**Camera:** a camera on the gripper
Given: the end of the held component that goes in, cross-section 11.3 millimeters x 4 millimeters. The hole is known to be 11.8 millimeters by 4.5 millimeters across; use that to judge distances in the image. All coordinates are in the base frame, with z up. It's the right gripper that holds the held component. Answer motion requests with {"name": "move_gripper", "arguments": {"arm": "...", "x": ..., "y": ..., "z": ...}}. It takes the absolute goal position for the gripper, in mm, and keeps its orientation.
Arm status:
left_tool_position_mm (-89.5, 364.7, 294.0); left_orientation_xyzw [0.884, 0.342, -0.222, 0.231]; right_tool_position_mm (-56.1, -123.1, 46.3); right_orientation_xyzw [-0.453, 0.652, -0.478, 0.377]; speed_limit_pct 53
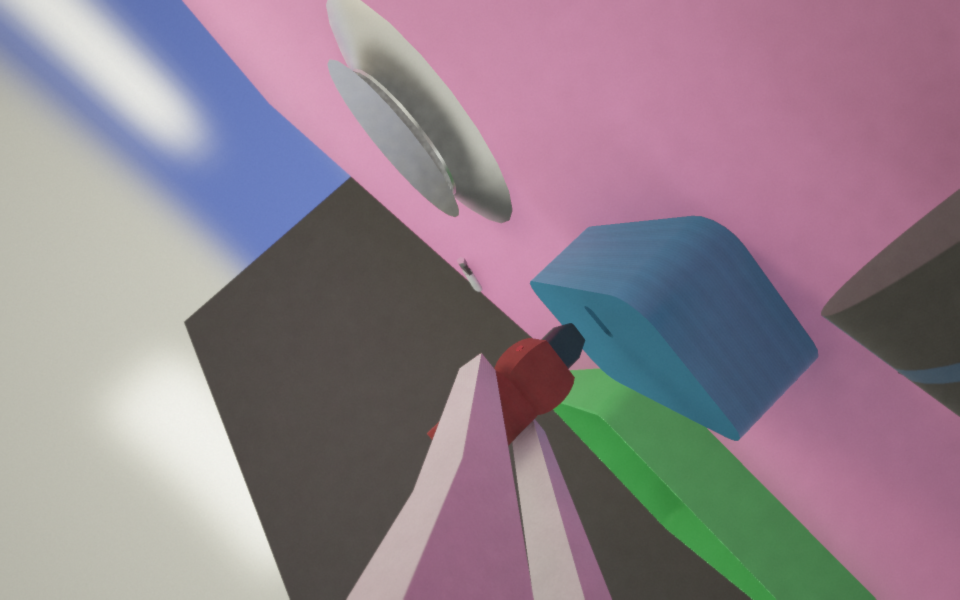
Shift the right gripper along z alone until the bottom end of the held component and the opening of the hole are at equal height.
{"name": "move_gripper", "arguments": {"arm": "right", "x": -56.1, "y": -123.1, "z": 40.8}}

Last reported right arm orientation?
[-0.453, 0.652, -0.478, 0.377]

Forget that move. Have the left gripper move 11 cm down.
{"name": "move_gripper", "arguments": {"arm": "left", "x": -89.5, "y": 364.7, "z": 184.0}}
